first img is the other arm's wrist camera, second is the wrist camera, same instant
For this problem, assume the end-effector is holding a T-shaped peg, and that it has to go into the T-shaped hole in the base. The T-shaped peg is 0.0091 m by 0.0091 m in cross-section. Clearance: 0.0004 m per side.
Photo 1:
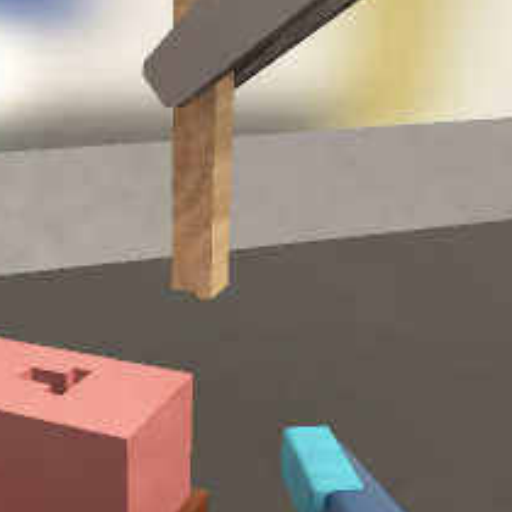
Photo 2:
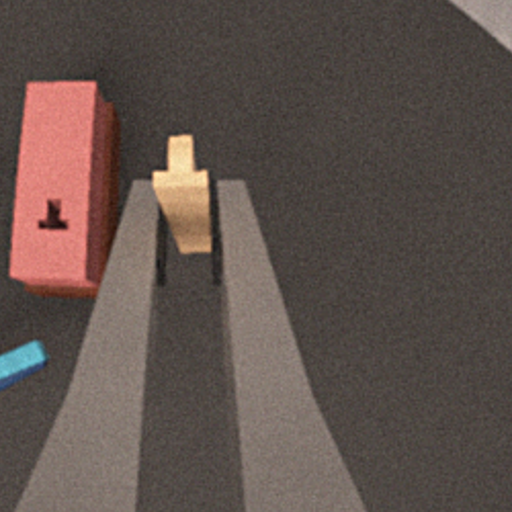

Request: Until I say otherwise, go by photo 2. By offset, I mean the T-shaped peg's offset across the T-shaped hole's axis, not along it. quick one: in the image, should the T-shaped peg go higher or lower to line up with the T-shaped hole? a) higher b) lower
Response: a

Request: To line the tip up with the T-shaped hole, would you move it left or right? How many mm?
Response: left, 44.2 mm
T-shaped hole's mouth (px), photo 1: (50, 377)
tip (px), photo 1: (197, 288)
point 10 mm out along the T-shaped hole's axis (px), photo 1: (47, 318)
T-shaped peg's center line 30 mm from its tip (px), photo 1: (199, 131)
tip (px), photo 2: (196, 237)
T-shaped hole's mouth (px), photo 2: (53, 214)
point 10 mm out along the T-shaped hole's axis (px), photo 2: (45, 206)
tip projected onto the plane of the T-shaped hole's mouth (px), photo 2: (196, 238)
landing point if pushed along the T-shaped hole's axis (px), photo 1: (197, 299)
